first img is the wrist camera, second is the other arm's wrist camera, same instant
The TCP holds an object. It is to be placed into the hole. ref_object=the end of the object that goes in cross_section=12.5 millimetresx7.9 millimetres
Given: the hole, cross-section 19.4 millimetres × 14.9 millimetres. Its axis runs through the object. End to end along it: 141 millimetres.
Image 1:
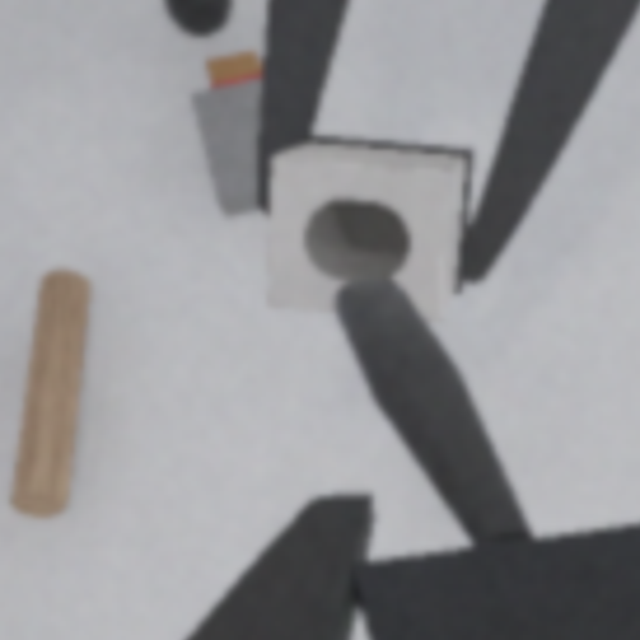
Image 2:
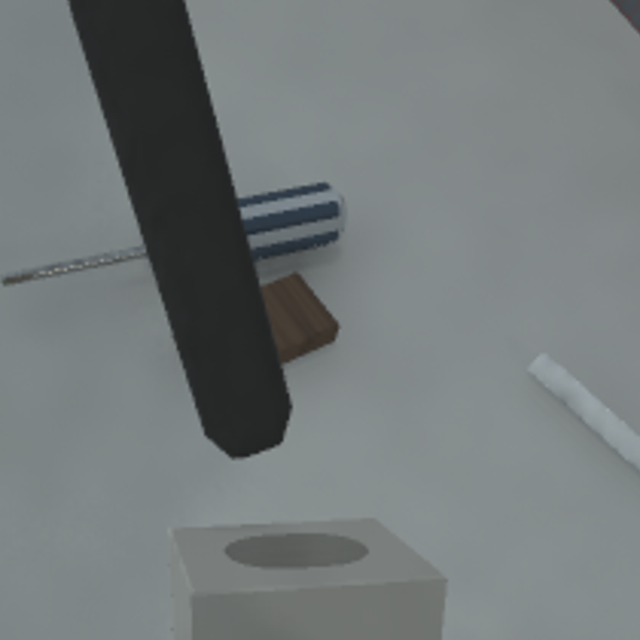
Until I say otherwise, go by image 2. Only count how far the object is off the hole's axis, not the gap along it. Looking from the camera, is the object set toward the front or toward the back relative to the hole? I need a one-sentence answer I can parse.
It is set toward the back.

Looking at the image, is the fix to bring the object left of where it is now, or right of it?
The fix is to bring it right.

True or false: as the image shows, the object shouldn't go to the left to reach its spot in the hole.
True

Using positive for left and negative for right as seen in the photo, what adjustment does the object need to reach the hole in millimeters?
-5.5 mm

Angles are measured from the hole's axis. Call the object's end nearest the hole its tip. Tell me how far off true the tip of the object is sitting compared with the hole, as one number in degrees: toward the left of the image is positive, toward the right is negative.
-16.2°

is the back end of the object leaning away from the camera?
no

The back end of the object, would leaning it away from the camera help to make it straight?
Yes

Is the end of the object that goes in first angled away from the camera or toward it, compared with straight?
away
